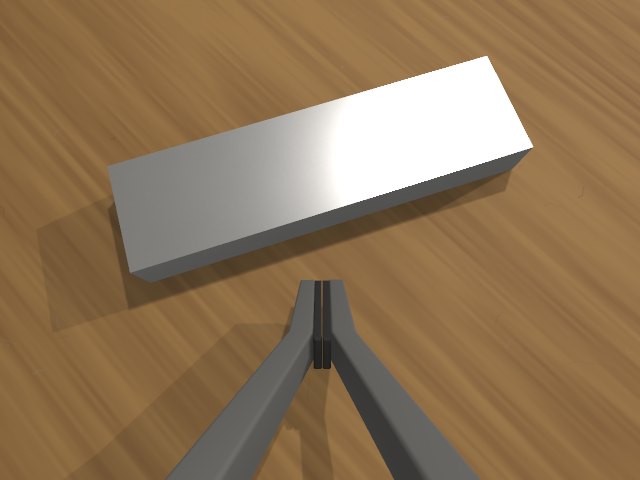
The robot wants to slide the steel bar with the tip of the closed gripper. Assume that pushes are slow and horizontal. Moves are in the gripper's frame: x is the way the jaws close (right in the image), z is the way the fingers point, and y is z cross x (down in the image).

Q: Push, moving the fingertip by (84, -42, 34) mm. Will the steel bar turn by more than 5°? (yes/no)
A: no
